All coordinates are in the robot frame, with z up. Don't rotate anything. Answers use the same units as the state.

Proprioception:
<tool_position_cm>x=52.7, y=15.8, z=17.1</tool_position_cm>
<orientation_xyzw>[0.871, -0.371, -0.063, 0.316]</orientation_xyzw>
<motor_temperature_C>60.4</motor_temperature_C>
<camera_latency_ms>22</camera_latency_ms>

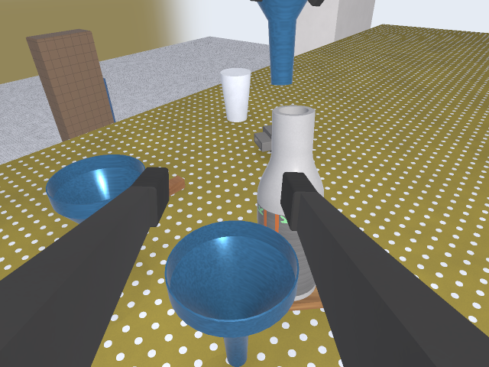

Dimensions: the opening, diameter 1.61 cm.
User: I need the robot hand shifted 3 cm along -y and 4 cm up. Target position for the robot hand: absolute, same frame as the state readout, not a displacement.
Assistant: x=52.7, y=12.8, z=21.1
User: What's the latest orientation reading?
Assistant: [0.871, -0.371, -0.063, 0.316]
